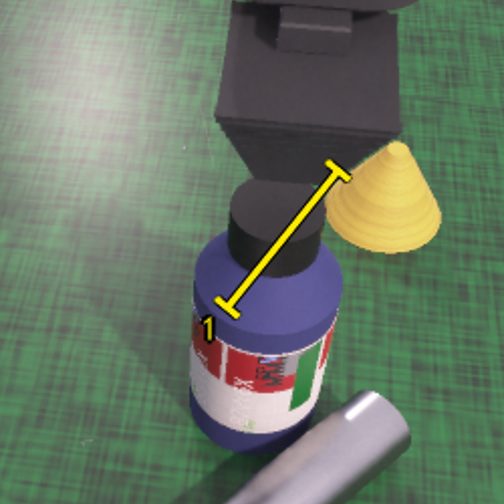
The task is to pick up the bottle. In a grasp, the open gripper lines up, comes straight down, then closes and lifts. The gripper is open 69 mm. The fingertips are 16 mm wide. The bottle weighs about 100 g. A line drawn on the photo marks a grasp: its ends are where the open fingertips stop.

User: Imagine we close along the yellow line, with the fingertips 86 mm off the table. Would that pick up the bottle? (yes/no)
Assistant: yes
